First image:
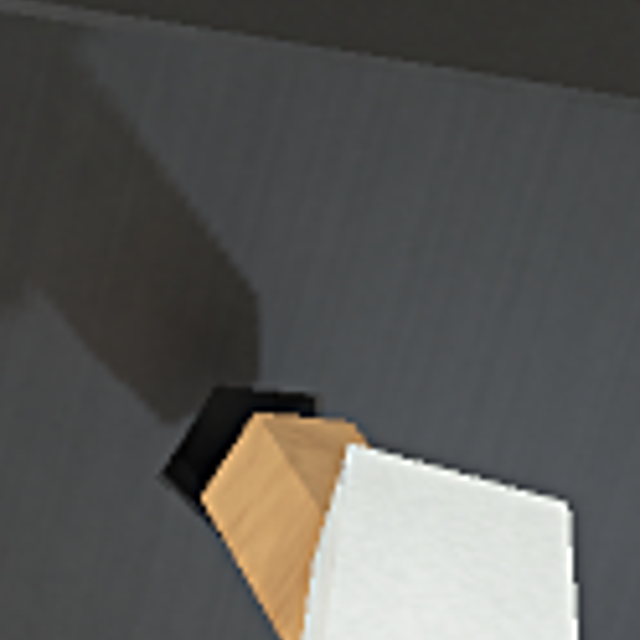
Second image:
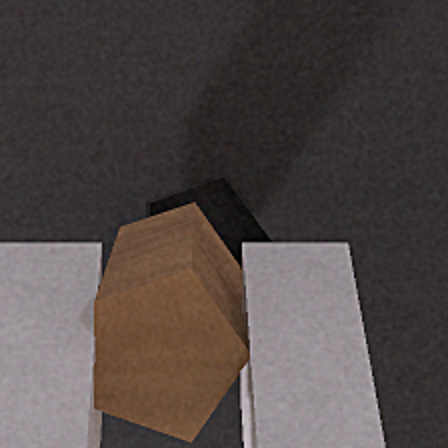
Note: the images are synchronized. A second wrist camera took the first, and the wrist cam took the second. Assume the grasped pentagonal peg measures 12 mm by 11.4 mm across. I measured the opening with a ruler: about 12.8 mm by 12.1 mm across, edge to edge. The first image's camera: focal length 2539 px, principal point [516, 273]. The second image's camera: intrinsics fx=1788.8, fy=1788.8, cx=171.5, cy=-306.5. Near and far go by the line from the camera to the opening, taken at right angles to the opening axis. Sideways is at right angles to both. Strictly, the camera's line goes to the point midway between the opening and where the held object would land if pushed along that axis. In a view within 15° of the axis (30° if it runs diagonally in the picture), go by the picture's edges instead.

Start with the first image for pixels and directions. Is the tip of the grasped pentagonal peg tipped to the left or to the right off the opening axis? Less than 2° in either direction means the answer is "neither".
neither

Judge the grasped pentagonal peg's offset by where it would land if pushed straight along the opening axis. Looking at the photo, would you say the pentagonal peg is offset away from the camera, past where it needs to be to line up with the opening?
No

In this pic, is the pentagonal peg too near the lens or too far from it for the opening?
Too near

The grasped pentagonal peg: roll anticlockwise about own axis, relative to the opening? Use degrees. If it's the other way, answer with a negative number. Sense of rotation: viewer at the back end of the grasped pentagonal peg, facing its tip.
-1
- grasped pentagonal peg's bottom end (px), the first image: [285, 480]
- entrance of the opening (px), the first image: [250, 458]
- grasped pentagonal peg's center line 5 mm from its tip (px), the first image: [307, 514]
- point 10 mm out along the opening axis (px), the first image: [290, 524]
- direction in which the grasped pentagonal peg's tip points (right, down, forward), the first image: [-0.38, -0.40, 0.84]
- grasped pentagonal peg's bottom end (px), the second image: [174, 267]
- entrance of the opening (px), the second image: [205, 243]
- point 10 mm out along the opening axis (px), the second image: [206, 259]
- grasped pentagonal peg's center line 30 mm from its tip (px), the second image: [167, 329]
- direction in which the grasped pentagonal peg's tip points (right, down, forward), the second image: [0.02, 0.16, 0.99]
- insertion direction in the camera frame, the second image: [0.01, 0.16, 0.99]
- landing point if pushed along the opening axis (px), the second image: [174, 253]
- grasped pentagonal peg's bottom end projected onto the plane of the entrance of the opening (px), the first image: [249, 422]
